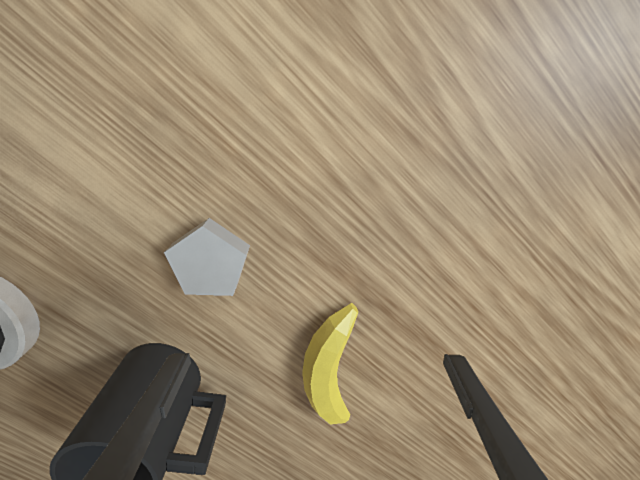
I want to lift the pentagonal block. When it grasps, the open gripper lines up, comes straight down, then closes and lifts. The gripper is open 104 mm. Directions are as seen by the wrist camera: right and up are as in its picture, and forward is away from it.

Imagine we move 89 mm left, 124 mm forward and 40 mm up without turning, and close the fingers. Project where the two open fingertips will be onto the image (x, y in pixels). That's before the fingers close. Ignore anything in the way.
(129, 251) and (269, 252)

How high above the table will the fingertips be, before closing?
12 mm

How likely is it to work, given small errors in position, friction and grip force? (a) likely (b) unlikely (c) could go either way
a

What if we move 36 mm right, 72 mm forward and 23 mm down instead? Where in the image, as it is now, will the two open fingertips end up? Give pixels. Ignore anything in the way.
(292, 357) and (463, 357)

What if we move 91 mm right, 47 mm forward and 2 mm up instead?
(391, 325) and (583, 326)
